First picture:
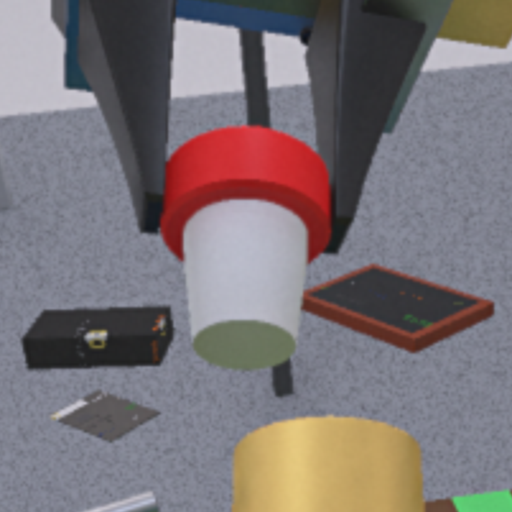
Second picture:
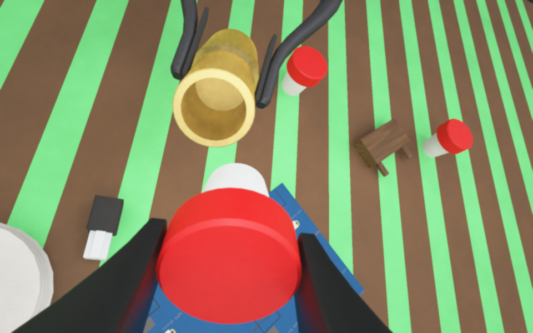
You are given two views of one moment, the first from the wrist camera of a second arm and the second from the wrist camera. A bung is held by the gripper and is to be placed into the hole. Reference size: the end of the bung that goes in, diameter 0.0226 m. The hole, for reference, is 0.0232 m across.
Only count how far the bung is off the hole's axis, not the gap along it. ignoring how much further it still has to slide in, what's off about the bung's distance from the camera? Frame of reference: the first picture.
it's too far

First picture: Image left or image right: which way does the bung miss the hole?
Image left

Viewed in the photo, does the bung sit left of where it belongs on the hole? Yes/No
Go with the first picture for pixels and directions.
Yes

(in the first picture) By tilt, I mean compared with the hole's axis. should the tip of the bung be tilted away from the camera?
yes
